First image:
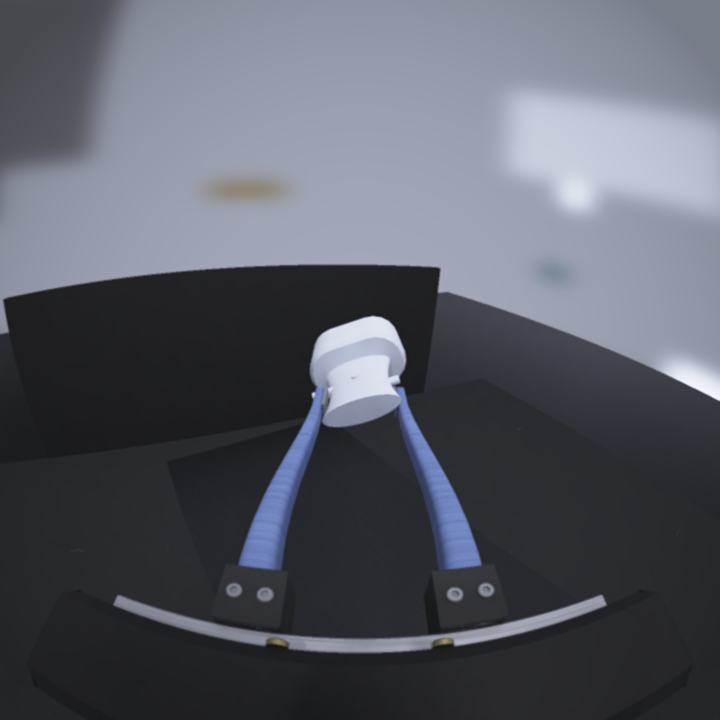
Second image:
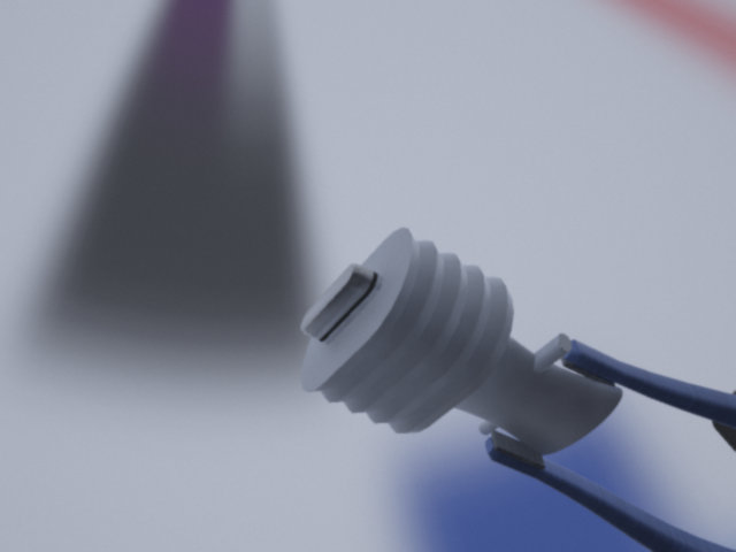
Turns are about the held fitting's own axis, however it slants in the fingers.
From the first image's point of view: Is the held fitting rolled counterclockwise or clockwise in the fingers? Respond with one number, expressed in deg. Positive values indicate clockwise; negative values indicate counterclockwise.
-18.5

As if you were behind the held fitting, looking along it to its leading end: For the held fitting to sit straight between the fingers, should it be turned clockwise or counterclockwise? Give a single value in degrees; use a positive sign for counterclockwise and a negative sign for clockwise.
-18.5

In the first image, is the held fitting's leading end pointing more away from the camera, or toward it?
away

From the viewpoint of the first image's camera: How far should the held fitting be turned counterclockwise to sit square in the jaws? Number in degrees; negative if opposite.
-18.5

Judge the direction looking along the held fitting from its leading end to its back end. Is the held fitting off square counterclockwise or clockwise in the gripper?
clockwise
